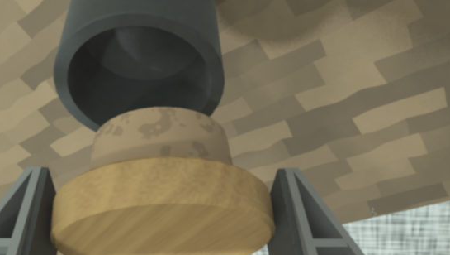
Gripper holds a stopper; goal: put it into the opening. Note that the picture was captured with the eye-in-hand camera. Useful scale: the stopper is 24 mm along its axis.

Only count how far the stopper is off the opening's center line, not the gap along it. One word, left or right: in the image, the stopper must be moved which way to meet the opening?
left
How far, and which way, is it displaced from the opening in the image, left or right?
5.3 mm right
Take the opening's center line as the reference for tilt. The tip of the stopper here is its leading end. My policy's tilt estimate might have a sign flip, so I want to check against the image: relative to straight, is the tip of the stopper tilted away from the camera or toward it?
The tip is tilted toward the camera.
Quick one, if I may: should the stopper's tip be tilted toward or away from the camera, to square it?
Away
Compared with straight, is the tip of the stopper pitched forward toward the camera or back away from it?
The tip is pitched forward toward the camera.
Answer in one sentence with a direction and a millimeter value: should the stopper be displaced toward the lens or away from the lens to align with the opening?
It should be displaced 7.7 mm toward the lens.
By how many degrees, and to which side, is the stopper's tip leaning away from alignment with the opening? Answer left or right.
3 degrees, left
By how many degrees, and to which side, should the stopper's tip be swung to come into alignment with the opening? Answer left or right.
3 degrees, right
